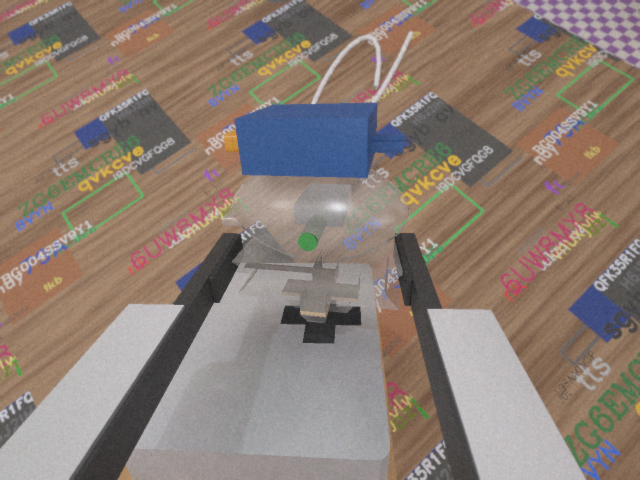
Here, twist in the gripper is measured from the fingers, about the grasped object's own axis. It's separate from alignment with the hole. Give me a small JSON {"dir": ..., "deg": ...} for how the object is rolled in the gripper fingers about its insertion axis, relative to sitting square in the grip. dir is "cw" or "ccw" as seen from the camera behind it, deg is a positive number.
{"dir": "cw", "deg": 8}

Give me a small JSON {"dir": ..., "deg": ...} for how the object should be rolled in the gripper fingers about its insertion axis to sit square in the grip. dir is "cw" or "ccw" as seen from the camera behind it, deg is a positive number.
{"dir": "ccw", "deg": 8}

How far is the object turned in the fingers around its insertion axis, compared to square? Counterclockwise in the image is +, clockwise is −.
-8°

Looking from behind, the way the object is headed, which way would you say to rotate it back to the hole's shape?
Counterclockwise.
